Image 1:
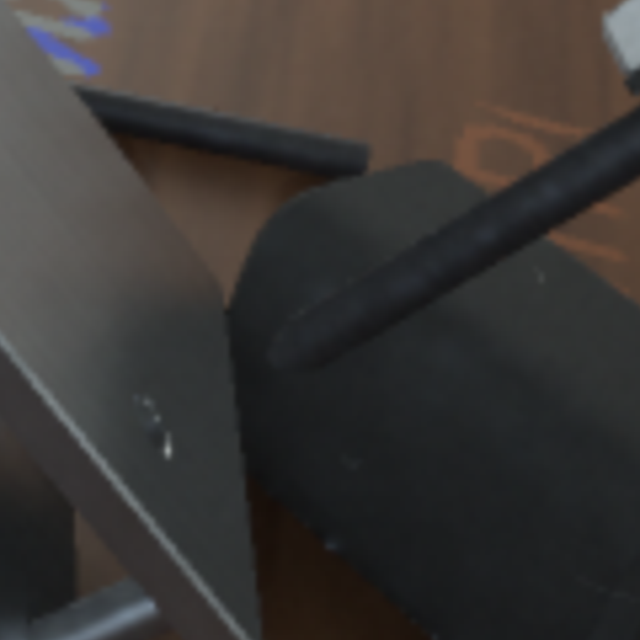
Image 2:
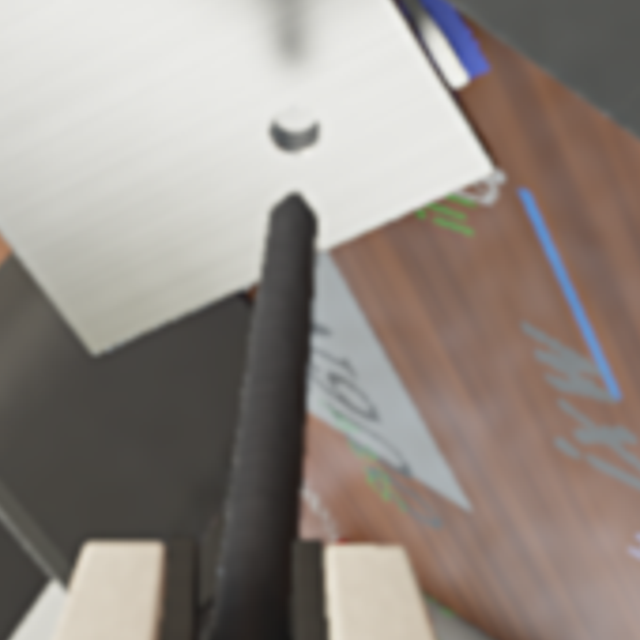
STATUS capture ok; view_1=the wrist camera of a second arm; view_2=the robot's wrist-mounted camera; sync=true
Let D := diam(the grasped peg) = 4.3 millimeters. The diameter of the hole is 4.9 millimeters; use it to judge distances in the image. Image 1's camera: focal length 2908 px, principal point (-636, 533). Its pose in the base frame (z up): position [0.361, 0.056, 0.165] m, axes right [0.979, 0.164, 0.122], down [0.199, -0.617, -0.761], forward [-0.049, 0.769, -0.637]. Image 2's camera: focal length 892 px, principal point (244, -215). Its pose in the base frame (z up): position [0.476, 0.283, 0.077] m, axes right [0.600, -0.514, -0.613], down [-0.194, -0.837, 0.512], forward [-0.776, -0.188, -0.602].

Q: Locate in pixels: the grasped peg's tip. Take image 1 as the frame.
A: (274, 362)
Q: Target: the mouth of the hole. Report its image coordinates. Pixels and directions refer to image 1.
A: (152, 424)
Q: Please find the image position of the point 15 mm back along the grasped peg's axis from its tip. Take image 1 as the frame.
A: (457, 251)
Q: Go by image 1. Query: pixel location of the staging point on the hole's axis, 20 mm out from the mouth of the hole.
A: (401, 298)
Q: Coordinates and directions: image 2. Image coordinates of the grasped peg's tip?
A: (295, 197)
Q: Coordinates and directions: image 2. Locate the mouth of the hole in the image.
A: (295, 131)
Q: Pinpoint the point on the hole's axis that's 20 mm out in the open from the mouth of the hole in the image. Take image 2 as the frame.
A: (296, 302)
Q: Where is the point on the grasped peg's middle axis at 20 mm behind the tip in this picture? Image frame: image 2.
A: (273, 428)
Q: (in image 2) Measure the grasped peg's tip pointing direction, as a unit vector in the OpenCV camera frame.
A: [0.12, -0.28, 0.95]
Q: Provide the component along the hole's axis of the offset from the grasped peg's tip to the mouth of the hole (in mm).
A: 9.9
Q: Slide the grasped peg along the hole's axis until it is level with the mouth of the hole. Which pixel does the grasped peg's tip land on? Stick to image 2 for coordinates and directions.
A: (295, 124)
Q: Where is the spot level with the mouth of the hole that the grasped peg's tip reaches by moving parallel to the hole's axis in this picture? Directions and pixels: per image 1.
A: (154, 422)
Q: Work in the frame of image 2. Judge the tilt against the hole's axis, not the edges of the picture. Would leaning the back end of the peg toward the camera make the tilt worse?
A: No
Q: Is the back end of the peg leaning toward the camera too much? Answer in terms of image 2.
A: No
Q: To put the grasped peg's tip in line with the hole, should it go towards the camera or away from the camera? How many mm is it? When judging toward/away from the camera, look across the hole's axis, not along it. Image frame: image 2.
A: 0.8 mm away
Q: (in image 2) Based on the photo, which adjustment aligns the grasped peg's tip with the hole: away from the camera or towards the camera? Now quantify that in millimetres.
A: 0.8 mm away
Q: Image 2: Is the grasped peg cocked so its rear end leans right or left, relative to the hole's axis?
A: Left
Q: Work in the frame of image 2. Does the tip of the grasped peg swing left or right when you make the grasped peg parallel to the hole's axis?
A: Left
